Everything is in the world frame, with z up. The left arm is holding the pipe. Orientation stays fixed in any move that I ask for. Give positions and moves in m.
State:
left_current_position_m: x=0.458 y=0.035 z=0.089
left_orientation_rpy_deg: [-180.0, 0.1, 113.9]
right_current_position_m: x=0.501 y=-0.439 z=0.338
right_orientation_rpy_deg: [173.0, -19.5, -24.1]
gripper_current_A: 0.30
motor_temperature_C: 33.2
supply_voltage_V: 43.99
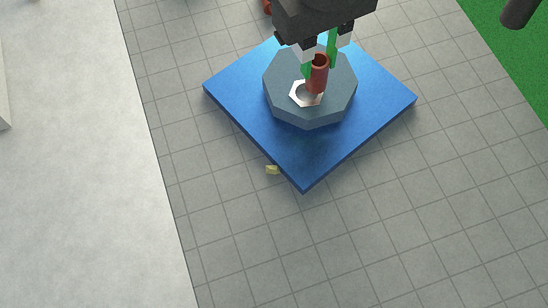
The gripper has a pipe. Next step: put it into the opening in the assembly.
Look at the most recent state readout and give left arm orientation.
[-180.0, 0.1, 113.9]
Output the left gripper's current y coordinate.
0.035 m
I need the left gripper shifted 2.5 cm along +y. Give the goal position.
x=0.458 y=0.060 z=0.089
